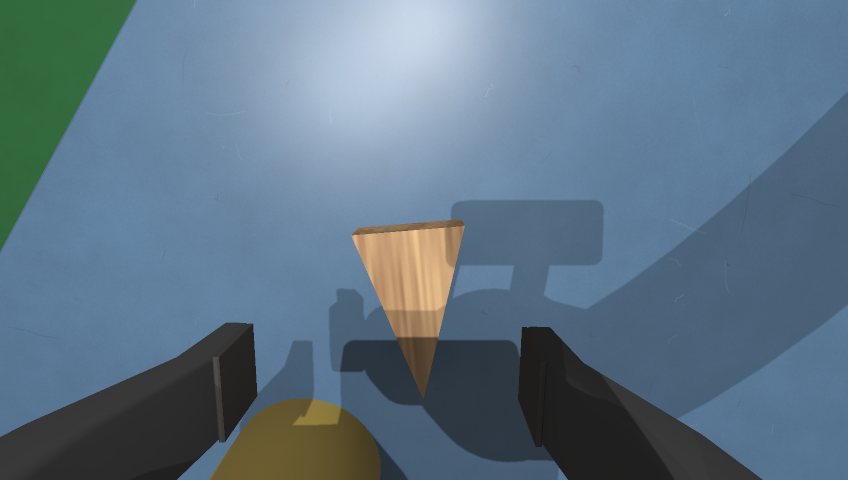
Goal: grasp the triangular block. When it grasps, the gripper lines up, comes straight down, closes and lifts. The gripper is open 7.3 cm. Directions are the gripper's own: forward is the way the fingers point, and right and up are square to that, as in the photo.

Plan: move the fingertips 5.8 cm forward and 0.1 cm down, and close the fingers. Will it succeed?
No

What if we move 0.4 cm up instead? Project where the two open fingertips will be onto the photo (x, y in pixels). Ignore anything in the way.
(255, 345) and (520, 349)

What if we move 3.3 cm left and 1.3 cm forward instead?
(163, 339) and (402, 342)
